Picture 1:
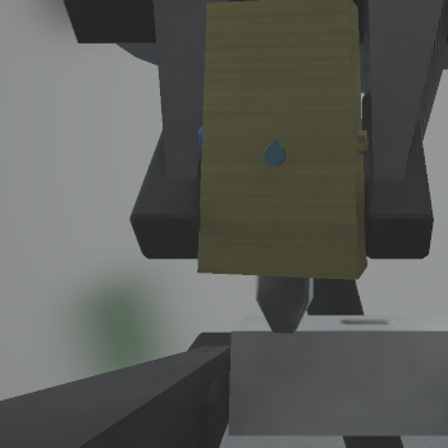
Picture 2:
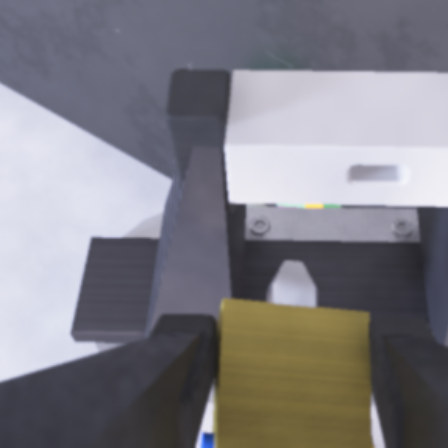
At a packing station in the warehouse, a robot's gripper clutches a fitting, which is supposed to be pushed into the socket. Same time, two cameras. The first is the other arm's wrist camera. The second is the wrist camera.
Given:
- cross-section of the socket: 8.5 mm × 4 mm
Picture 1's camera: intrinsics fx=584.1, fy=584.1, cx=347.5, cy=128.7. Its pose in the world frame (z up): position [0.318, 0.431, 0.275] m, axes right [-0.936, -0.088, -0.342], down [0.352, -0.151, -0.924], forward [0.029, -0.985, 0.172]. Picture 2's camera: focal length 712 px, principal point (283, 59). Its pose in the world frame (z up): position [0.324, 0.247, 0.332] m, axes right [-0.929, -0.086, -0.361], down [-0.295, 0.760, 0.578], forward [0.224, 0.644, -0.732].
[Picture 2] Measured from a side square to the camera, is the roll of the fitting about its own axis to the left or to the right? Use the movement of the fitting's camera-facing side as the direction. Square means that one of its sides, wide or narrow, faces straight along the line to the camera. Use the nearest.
right

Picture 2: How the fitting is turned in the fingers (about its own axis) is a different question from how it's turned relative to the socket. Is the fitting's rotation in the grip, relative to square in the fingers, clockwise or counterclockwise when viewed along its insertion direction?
Clockwise

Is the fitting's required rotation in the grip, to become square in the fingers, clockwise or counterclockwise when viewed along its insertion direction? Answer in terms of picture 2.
Counterclockwise

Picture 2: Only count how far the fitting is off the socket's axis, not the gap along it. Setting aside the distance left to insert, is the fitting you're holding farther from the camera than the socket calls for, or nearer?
Farther

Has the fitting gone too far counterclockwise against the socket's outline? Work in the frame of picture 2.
No

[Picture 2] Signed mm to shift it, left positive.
-13.5 mm

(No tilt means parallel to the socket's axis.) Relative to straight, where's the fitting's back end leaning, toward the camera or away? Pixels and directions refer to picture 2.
It's leaning away from the camera.

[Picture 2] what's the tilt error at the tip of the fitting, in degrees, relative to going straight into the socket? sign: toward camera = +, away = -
+7.1°
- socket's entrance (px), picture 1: (367, 321)
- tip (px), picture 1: (284, 331)
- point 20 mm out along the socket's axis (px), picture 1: (366, 204)
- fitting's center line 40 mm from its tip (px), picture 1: (283, 46)
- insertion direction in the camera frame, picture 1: [0.00, 0.99, -0.14]
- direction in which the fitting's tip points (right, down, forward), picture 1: [0.00, 1.00, -0.01]
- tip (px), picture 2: (293, 263)
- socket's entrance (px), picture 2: (377, 175)
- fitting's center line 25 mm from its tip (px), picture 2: (290, 431)
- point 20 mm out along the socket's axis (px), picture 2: (390, 299)
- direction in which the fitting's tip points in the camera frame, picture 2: [0.02, -0.75, 0.67]
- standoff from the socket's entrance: 2.3 mm
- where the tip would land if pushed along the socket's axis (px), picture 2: (293, 251)
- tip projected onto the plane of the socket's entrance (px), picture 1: (283, 348)
